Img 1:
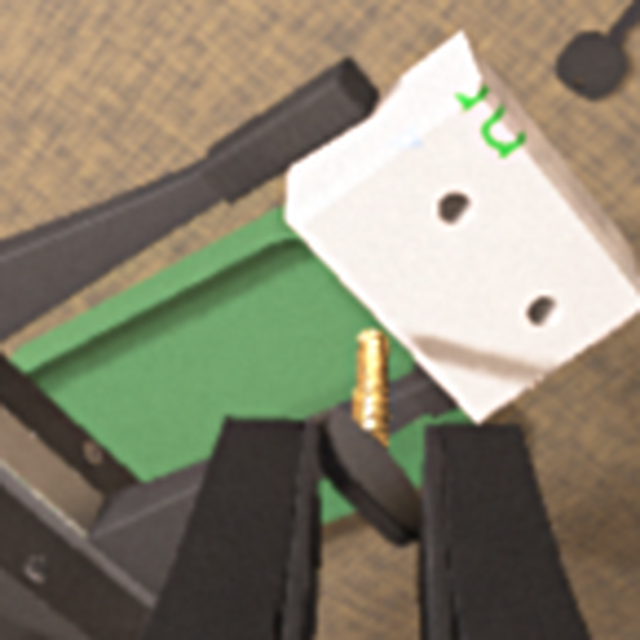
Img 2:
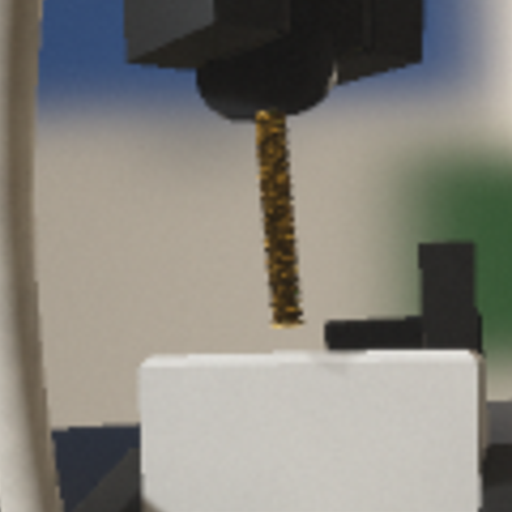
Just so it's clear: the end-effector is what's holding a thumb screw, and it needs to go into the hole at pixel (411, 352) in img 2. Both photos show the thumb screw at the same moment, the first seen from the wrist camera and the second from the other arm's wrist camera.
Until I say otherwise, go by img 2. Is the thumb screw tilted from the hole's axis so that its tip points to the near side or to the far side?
Near side

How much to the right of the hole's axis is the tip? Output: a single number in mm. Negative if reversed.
-15

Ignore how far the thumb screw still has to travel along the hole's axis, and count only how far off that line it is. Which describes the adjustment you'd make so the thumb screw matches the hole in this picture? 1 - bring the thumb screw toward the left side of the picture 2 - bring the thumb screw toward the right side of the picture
2

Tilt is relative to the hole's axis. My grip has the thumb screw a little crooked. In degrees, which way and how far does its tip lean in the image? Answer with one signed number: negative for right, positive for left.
-5°

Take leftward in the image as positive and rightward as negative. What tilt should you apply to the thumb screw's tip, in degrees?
5°

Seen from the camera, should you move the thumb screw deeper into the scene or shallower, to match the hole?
Deeper
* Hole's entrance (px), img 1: (543, 312)
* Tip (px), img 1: (374, 343)
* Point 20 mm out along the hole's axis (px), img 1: (571, 397)
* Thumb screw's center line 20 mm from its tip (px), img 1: (372, 423)
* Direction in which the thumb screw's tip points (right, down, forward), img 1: [-0.01, -0.30, 0.95]
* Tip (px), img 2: (288, 327)
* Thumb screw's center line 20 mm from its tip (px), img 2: (273, 157)
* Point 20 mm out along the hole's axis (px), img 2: (409, 202)
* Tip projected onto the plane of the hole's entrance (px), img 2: (288, 352)
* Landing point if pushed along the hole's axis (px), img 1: (373, 332)

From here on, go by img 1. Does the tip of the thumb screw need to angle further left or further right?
Further left
